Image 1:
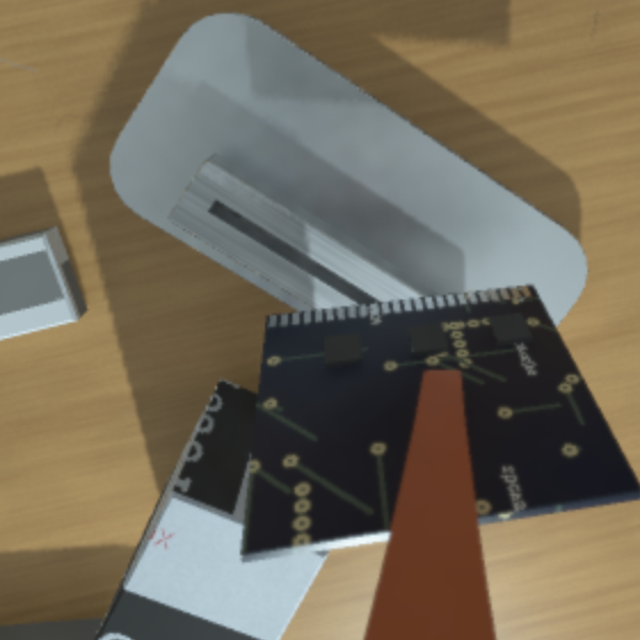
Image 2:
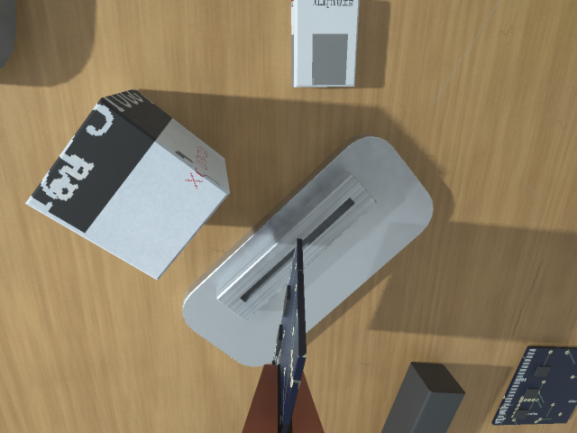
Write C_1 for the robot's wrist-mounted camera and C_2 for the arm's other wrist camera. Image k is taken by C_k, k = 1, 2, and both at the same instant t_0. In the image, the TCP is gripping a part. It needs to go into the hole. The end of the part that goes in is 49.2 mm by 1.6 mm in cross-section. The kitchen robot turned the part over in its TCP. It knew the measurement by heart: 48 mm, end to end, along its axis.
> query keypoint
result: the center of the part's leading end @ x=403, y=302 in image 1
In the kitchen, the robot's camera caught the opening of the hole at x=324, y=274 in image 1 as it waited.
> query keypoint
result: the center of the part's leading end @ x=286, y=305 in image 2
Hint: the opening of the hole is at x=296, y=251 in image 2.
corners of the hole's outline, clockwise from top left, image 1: x=215, y=199, x=434, y=334, x=425, y=345, x=207, y=211
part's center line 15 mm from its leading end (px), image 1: x=413, y=353
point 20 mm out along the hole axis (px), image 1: x=316, y=316
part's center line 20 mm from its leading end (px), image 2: x=284, y=349
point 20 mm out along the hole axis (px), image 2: x=310, y=282
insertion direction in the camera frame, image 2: [-0.19, -0.36, 0.92]
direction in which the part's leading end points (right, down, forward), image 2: [0.02, -0.39, 0.92]
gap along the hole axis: 10 mm
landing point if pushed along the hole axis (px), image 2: x=280, y=289
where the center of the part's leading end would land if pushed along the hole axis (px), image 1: x=400, y=282
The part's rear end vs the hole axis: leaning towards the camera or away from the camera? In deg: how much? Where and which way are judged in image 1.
10.7° away
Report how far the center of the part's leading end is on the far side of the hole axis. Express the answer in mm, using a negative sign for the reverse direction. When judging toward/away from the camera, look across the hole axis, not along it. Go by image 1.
1
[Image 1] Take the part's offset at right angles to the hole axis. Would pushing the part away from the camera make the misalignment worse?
Yes
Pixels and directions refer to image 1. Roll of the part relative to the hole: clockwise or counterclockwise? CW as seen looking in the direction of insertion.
counterclockwise
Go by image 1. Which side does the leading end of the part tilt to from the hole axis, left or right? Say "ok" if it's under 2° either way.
left
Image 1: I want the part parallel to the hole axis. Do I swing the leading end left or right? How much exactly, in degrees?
4.9° right
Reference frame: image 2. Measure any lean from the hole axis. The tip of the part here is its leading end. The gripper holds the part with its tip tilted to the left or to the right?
The tip is tilted to the right.
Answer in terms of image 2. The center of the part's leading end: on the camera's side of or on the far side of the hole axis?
far side
